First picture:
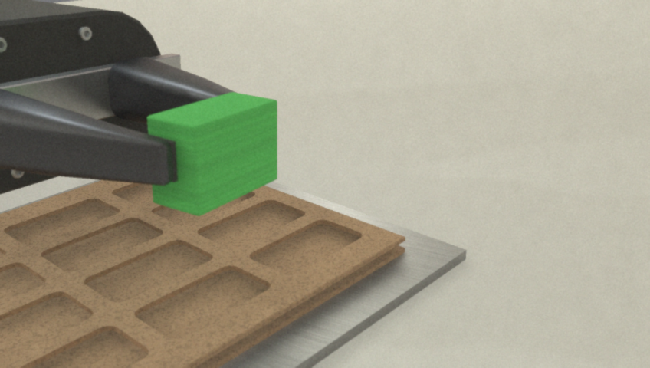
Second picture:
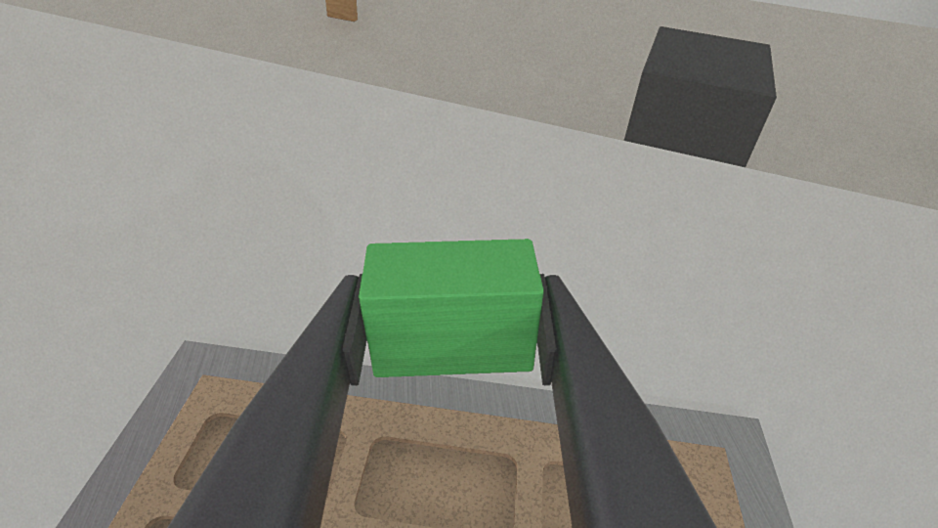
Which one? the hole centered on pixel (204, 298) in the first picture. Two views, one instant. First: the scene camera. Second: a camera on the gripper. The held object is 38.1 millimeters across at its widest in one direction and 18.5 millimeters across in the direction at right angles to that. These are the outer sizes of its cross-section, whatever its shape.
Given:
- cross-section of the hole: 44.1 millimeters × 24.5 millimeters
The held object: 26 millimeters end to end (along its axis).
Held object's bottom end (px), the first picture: [218, 190]
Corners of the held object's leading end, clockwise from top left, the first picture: [151, 202], [234, 168], [279, 179], [199, 217]
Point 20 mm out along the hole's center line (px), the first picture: [199, 247]
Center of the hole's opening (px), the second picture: [438, 483]
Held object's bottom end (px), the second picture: [453, 345]
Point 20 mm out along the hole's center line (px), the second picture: [440, 445]
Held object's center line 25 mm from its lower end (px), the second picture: [450, 270]
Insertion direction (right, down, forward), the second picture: [-0.05, 0.75, 0.65]
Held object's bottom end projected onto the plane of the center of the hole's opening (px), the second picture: [447, 442]
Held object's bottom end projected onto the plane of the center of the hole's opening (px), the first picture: [228, 313]
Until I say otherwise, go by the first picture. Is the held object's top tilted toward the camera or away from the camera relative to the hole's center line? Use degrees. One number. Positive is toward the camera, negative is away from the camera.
-2
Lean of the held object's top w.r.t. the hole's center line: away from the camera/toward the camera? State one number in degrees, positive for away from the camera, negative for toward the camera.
+2
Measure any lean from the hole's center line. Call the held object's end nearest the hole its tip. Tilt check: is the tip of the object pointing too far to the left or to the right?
left
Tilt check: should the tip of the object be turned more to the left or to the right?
right
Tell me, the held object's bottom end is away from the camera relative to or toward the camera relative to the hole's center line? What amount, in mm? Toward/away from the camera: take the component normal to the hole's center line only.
Toward, 10.8 mm
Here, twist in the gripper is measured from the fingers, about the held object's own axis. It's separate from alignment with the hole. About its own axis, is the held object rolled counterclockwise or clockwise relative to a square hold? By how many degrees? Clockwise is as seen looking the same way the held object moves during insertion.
Counterclockwise, 3°
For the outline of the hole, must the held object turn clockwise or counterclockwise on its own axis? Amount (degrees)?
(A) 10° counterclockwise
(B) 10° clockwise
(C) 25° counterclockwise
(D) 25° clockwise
B
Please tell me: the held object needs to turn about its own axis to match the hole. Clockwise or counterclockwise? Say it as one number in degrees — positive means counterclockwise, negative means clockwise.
-10
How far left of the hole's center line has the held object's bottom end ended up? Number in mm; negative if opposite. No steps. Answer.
-7.5
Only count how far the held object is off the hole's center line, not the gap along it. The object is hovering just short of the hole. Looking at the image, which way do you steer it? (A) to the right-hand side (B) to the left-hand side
B
